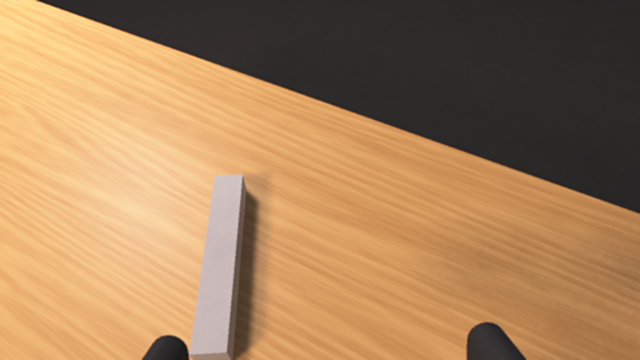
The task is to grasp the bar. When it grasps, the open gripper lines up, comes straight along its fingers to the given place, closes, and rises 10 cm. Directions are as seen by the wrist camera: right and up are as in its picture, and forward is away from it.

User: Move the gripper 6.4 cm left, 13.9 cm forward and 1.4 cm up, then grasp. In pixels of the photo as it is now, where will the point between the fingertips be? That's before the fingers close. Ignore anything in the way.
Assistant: [221, 244]

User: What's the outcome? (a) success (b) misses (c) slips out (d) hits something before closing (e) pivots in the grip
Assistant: a
